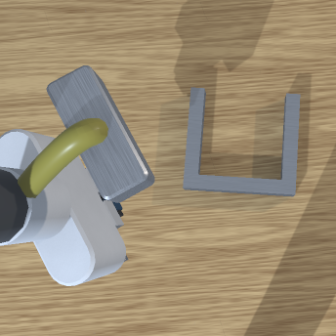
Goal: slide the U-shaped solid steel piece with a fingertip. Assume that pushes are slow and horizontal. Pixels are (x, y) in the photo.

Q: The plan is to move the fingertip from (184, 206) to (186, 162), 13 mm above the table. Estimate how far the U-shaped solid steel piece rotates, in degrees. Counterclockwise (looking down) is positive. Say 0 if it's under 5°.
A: -23

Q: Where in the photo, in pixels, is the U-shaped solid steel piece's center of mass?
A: (241, 154)

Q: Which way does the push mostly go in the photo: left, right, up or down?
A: up
